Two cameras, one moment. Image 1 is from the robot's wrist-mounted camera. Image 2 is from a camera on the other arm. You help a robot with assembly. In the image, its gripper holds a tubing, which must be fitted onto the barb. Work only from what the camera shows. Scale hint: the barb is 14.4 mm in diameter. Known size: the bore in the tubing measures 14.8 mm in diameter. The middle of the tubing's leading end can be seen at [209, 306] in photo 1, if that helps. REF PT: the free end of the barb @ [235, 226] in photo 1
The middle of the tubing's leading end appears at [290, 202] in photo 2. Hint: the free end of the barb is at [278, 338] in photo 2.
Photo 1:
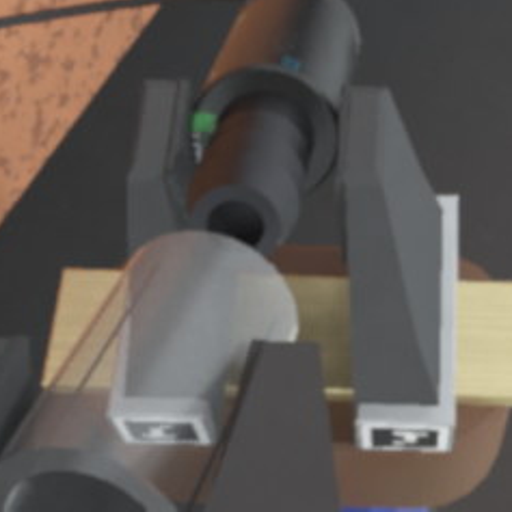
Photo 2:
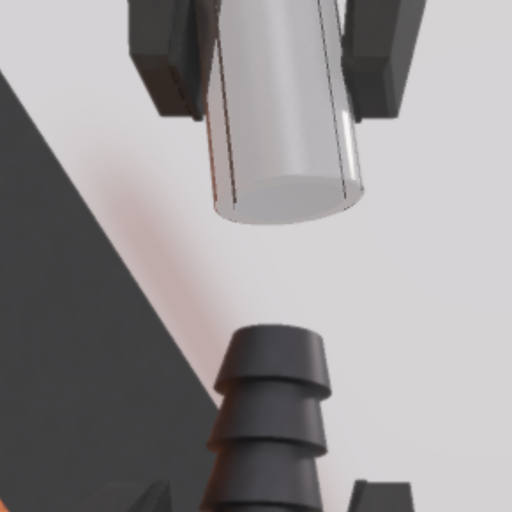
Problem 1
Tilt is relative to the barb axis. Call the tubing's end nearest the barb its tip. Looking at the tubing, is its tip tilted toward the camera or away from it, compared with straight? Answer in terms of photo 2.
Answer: away

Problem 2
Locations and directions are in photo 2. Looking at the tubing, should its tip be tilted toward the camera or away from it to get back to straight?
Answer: toward

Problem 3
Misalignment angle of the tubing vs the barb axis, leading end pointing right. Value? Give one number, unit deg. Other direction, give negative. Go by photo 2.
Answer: 11

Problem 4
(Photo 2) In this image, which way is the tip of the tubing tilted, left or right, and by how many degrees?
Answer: Right, 11 degrees
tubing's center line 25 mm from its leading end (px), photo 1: [118, 475]
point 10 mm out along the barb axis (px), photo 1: [222, 266]
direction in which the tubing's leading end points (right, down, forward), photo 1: [0.18, -0.40, 0.90]
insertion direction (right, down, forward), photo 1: [0.00, -0.28, 0.96]
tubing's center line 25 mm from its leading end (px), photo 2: [270, 34]
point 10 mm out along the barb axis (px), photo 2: [285, 263]
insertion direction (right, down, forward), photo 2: [0.00, 0.89, -0.45]
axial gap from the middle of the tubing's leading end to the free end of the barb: 19 mm
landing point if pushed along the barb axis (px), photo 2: [277, 337]
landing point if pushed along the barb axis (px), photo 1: [235, 228]

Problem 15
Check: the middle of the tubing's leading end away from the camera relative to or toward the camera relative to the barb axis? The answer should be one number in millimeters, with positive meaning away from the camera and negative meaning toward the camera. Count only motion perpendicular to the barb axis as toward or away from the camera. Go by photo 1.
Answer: 0
